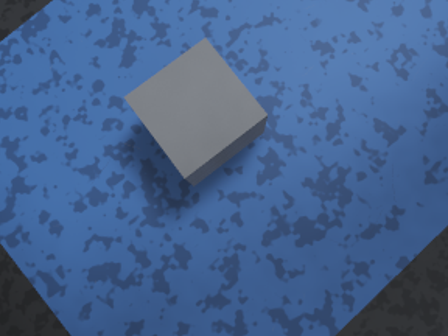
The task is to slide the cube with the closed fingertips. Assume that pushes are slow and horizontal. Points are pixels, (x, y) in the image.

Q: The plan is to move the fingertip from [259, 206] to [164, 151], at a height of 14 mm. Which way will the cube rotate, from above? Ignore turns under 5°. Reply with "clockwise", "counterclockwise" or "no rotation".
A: clockwise
